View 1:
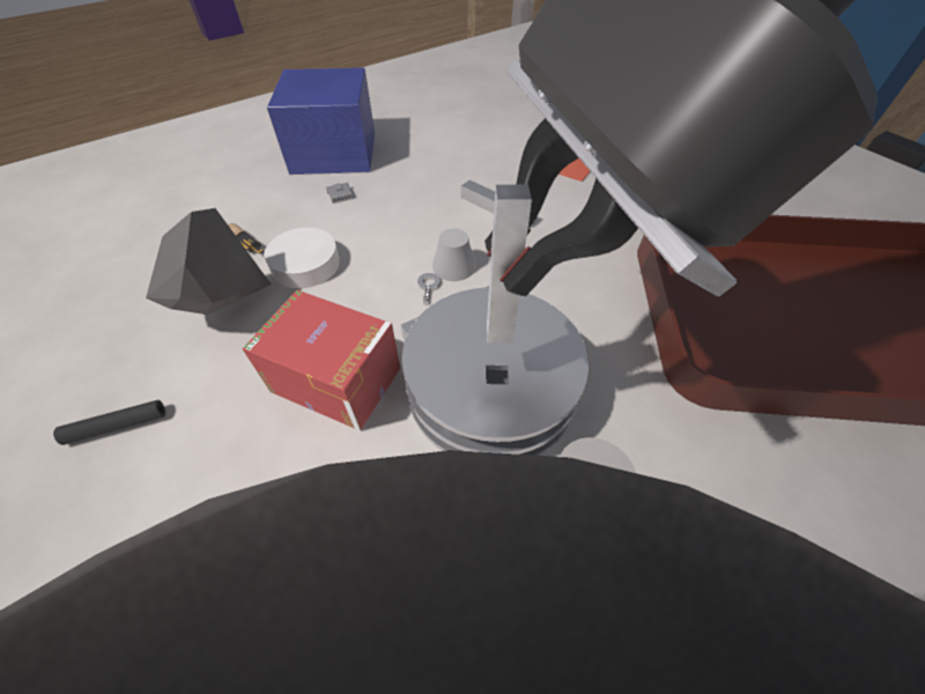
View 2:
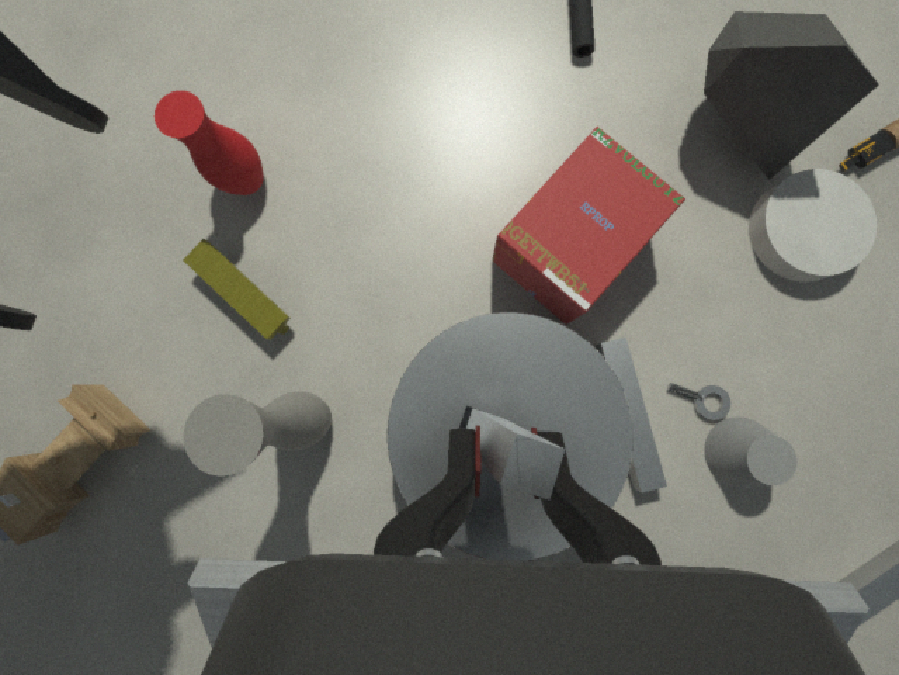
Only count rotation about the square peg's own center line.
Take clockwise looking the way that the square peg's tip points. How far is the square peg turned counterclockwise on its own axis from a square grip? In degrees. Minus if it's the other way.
-17

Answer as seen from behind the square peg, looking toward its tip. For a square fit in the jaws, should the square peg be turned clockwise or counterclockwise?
Counterclockwise

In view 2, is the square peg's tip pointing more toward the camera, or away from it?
Away
